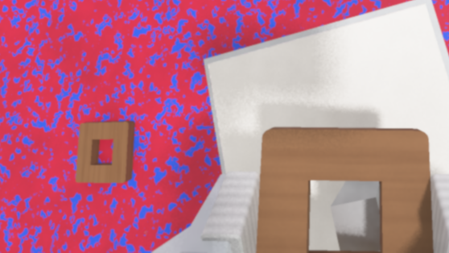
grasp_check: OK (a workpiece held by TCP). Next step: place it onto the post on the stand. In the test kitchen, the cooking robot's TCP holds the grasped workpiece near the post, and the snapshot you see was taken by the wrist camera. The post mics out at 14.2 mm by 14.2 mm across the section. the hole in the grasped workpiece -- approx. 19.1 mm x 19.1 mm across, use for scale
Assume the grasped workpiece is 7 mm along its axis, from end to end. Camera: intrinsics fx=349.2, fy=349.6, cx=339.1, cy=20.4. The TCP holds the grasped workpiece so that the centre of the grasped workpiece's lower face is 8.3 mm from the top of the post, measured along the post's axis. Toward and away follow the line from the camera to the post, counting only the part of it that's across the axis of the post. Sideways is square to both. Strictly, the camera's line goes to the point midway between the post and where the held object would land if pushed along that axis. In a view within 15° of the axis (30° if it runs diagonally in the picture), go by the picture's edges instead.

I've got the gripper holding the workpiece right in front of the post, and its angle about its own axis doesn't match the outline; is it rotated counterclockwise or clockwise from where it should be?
It's rotated 14° clockwise from where it should be.
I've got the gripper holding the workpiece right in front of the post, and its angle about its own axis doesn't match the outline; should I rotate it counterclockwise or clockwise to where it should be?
Rotate it 14° counterclockwise.
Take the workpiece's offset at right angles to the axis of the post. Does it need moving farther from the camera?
Yes.
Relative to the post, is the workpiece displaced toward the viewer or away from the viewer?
Toward the viewer
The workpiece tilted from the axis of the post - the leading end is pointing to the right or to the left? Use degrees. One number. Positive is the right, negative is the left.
-8
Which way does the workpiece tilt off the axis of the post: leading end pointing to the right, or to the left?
left
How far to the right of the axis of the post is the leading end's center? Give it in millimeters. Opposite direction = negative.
-5.2
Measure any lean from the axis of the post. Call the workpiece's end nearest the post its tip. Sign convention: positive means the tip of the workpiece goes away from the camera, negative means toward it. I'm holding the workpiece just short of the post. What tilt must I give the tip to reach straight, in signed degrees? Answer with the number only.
-6
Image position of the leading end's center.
[344, 211]
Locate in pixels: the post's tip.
[358, 227]
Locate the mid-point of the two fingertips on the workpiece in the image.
[344, 204]
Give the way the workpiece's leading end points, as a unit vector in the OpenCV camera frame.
[0.02, 0.20, 0.98]
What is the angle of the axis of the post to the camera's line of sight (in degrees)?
22
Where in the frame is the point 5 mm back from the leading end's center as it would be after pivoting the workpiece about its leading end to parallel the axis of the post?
[341, 218]
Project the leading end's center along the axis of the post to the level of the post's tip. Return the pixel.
[349, 201]
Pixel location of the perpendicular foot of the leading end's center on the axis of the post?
[354, 240]
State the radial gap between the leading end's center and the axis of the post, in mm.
7.4
